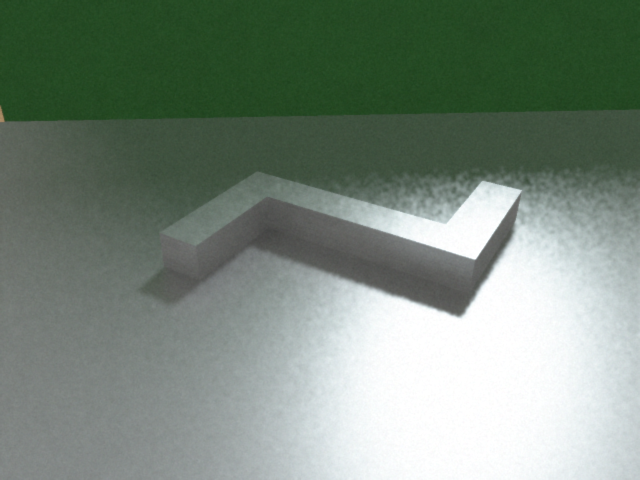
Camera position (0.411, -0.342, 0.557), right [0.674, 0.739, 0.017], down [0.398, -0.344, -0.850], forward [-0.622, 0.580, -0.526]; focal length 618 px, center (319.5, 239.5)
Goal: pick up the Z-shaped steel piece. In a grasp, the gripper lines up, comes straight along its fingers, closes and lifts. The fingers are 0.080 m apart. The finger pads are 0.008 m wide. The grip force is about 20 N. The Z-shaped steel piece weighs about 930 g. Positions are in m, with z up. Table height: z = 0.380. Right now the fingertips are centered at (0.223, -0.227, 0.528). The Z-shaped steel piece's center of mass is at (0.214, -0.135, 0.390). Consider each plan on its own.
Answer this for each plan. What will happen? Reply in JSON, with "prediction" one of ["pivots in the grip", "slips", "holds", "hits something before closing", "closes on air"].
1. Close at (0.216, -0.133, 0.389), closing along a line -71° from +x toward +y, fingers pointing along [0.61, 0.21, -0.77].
{"prediction": "holds"}
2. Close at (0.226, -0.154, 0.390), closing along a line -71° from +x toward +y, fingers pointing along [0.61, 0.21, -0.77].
{"prediction": "holds"}
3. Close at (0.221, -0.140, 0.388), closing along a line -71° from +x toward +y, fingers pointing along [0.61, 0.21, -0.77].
{"prediction": "holds"}
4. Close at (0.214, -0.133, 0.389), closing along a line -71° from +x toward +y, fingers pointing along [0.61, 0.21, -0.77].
{"prediction": "holds"}
